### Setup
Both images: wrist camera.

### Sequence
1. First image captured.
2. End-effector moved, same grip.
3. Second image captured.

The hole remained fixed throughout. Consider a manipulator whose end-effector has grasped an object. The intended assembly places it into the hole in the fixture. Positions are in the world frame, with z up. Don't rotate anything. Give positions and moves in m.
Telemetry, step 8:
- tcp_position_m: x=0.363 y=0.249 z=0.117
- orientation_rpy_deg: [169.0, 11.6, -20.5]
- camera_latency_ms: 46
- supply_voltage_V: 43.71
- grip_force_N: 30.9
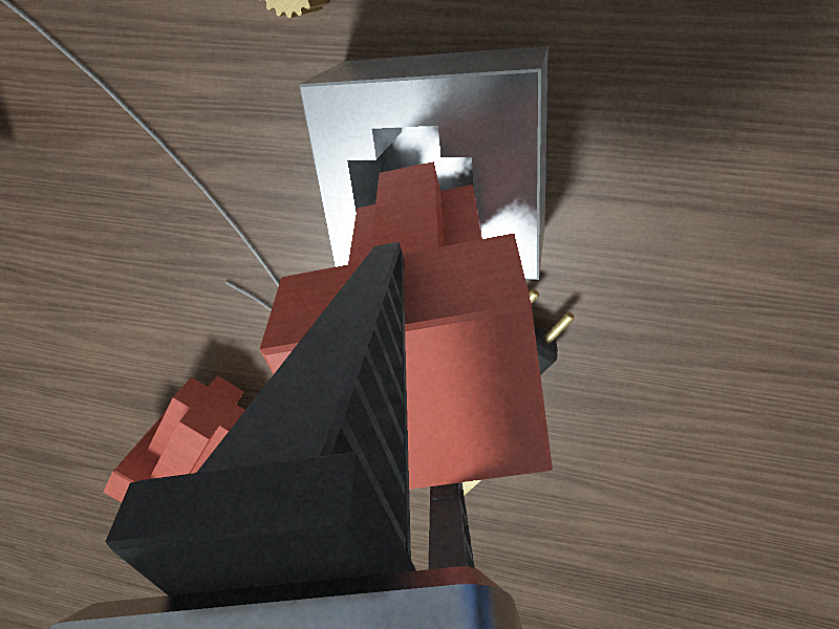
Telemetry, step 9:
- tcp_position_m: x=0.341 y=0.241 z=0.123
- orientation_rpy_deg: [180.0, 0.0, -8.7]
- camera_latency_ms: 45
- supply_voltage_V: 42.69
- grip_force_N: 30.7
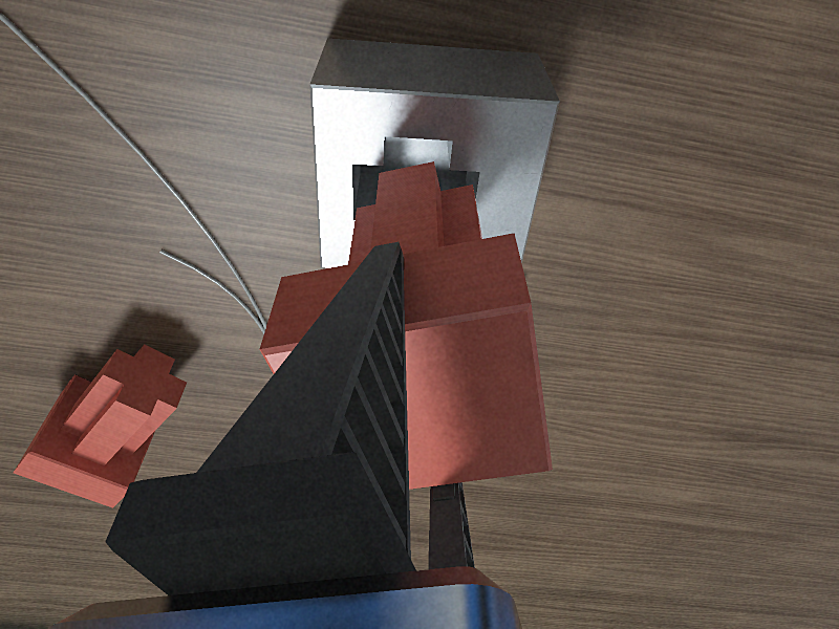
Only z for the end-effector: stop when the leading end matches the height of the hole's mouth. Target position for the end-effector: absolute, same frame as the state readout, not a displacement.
x=0.341 y=0.241 z=0.108
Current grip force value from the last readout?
30.7 N
